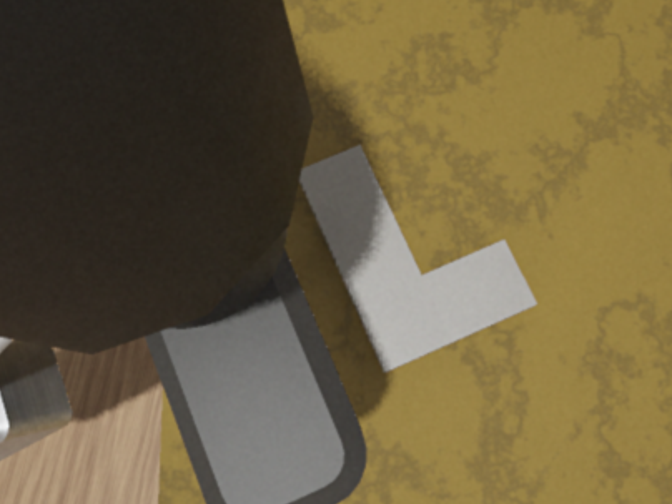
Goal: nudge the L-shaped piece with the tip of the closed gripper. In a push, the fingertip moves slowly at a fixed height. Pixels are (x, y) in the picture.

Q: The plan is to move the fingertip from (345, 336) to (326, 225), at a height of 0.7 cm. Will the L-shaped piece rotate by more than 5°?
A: Yes.
